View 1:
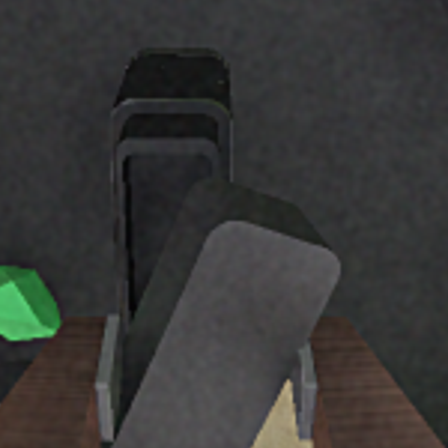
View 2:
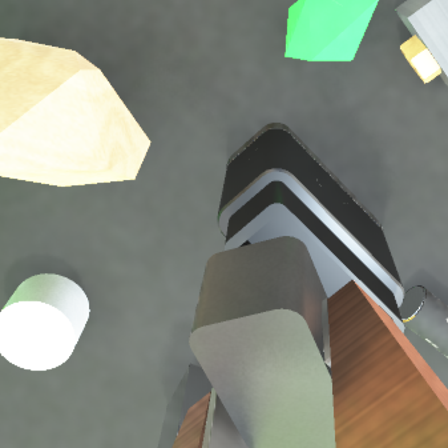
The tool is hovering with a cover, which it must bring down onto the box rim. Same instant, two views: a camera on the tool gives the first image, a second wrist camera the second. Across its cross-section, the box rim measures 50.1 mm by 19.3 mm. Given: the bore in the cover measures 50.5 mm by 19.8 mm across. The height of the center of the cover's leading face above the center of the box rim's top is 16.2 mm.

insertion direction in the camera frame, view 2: [-0.02, -0.31, 0.95]
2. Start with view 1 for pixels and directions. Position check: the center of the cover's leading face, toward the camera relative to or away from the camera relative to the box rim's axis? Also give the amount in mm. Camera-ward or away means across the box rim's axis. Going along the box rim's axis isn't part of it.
away, 3.7 mm
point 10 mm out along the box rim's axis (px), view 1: x=166, y=282
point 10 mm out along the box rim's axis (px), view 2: x=319, y=313
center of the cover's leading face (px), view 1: x=197, y=319
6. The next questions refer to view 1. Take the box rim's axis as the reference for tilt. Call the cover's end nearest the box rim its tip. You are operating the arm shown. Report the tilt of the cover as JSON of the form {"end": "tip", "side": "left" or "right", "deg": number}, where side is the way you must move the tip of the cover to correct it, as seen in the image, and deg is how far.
{"end": "tip", "side": "right", "deg": 9}
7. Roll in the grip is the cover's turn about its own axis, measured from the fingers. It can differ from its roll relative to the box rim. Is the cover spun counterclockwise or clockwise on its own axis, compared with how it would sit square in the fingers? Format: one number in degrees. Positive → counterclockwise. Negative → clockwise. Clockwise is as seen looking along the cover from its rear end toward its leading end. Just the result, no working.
-23
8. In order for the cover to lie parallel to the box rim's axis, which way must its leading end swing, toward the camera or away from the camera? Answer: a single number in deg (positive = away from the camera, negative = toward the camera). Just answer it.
-6
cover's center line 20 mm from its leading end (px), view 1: x=216, y=377
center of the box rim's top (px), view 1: x=169, y=256
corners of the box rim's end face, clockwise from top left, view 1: x=115, y=138, x=219, y=138, x=217, y=357, x=126, y=356
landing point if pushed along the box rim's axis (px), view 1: x=198, y=274
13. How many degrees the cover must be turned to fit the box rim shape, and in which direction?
23° counterclockwise
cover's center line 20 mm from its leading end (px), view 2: x=287, y=410
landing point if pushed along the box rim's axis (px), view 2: x=289, y=293
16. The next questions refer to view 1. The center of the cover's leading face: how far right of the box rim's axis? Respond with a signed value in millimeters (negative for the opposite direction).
+6.0
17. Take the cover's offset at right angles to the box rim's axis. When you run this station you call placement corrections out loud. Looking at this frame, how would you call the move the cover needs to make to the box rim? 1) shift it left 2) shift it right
1
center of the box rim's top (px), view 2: x=316, y=289
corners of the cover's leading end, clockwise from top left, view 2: x=199, y=256, x=300, y=230, x=370, y=400, x=283, y=417
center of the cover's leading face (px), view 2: x=290, y=333
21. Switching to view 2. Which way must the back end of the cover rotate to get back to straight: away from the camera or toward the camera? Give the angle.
Toward the camera, 10°
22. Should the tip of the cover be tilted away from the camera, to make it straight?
Yes
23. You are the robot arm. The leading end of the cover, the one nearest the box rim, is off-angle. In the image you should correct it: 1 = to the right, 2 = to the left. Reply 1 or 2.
2
